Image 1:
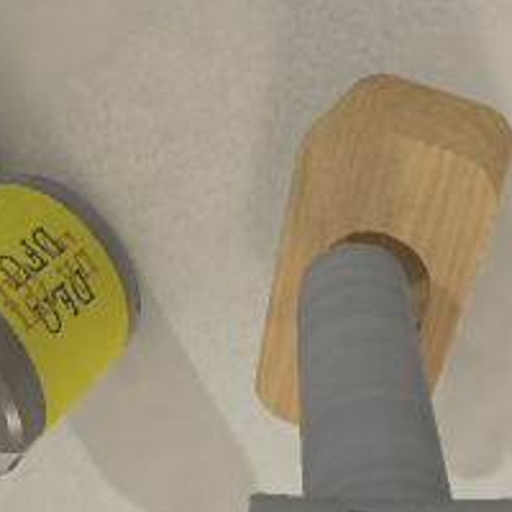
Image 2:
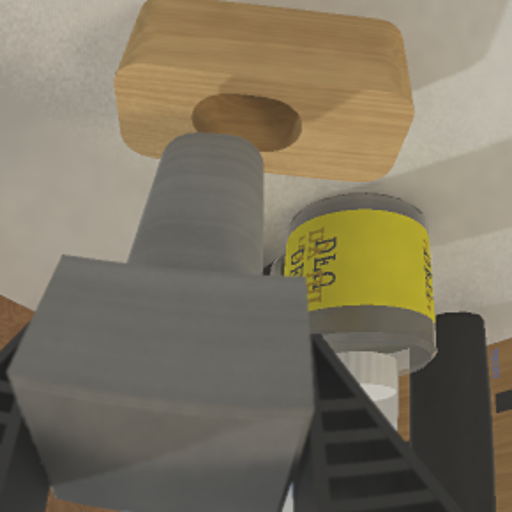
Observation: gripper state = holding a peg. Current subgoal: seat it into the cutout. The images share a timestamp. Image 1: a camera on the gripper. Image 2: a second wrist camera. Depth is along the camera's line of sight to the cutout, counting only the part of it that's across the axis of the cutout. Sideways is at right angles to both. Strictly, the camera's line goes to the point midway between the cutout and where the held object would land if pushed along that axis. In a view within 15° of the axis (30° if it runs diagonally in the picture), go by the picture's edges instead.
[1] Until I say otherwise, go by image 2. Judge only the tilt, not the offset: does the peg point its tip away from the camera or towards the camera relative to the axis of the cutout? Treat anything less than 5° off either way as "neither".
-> Away

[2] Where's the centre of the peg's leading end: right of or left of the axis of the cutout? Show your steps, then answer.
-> Tip at [212, 166], cutout at [246, 124]
Gap along the axis ≈ 13.5 mm
Pushed straight in, it lands at [219, 125]
Its miss has a component of 26.6 px left
Scale that way ≈ 3.9 px/mm
Offset = 26.6 / 3.9 = 6.8 mm
Answer: Left

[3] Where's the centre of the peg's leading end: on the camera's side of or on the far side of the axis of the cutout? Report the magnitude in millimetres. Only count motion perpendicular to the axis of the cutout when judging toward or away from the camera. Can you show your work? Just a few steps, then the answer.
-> Image 2: tip at [212, 166], cutout at [246, 124]
Image 1: tip at [350, 301], cutout at [371, 295]
Let g be the gap along the axis, d the offset away from image 2's camera, and s the offset to the right in image 2
s ≈ -6.8 mm
In image 2 it looks 11.3 mm out along the axis: 0.76 g + 0.65 d + 0.02 s = 11.3
In image 1 it looks -2.9 mm across the axis (right is positive): -0.99 d + 0.15 s = -2.9
Solving: g = 13.4 mm, d = 1.9 mm
Answer: 1.9 mm to the far side

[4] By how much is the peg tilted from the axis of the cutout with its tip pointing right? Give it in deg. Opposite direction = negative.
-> -1
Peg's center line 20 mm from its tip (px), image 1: [359, 381]
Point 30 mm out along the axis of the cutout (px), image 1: [321, 388]
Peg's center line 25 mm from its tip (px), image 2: [201, 229]
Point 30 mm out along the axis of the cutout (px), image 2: [232, 225]
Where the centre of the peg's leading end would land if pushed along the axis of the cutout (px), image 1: [371, 264]

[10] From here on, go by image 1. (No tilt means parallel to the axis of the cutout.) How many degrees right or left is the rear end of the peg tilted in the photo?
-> 22° right.

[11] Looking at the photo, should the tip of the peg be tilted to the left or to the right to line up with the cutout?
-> To the right.
